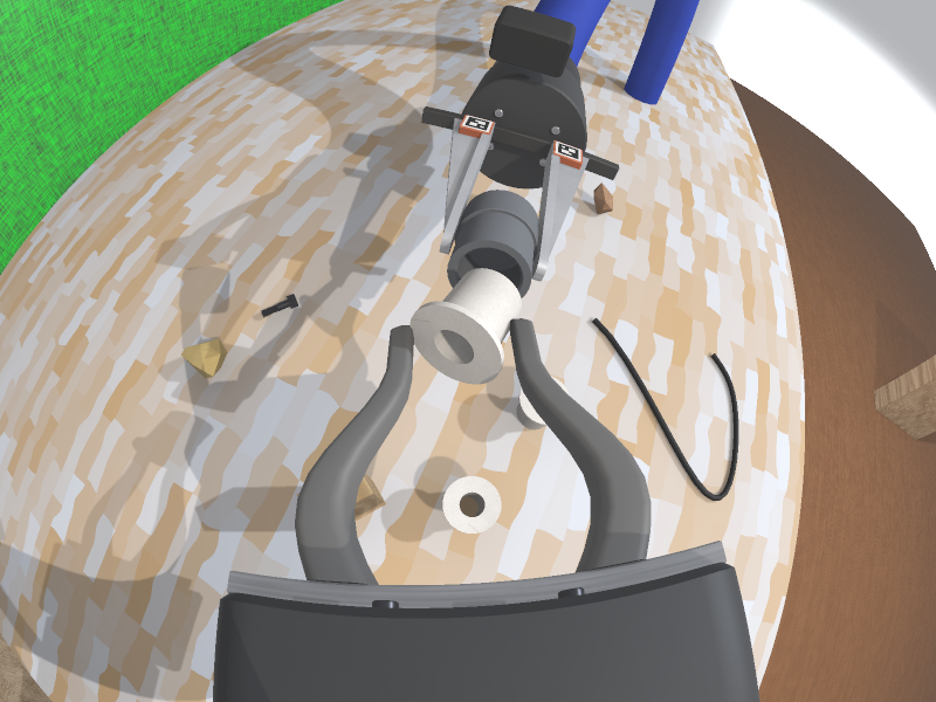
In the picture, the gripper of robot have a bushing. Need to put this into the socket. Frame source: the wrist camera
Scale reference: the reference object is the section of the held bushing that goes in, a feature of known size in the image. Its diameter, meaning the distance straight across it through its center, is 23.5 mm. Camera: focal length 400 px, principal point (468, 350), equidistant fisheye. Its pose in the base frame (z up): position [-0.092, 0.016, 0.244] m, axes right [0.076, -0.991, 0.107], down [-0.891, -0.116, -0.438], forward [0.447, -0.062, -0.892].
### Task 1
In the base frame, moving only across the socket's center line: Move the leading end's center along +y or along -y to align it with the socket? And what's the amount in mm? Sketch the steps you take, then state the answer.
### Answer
Move right ≈ -2.1 mm, along [-0.12, -0.99, 0.03]
Move farther from the camera ≈ 0.5 mm, along [-0.25, 0.00, -0.97]
y: -2.1 × -0.99 + 0.5 × 0.0 = 2.1 mm
Final answer: 2.1 mm +y
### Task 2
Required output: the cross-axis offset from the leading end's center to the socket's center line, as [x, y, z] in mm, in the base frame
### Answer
[0.1, 2.1, -0.5]
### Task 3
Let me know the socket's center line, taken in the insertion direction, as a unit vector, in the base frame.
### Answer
[0.96, -0.13, -0.25]
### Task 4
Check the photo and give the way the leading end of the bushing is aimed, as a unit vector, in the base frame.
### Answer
[0.89, -0.41, -0.20]
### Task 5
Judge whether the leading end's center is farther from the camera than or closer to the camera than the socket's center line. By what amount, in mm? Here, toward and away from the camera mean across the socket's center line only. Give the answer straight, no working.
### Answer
0.5 mm closer
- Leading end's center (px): (490, 297)
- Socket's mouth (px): (488, 276)
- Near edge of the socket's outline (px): (494, 250)
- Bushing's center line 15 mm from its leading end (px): (471, 323)
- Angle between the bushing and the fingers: 30 degrees
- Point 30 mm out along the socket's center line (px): (476, 333)
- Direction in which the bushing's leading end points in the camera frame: [0.45, -0.66, 0.60]
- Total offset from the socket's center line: 2.1 mm
